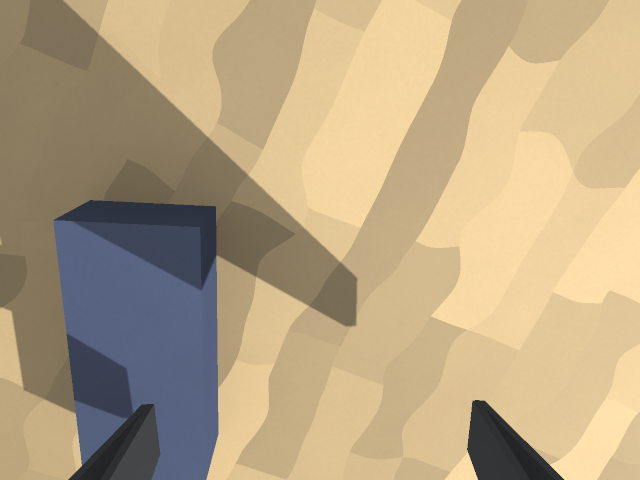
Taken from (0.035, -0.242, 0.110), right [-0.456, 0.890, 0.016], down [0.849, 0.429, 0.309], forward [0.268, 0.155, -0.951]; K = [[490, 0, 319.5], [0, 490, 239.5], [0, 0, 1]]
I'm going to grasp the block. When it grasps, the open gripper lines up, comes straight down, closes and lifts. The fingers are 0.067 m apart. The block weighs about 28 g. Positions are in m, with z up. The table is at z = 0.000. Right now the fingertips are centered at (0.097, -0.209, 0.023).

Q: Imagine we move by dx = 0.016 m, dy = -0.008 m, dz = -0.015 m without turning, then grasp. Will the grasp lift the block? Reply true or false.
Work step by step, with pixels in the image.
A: Open fingertips: (120, 425) and (389, 421)
Their height above the table: 0.008 m
Way in: a finger hits the block at (103, 425).
Answer: false

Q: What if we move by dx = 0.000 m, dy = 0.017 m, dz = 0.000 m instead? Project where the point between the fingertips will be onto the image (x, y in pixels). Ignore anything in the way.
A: (382, 455)

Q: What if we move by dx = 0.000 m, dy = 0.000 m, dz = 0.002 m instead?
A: (314, 434)
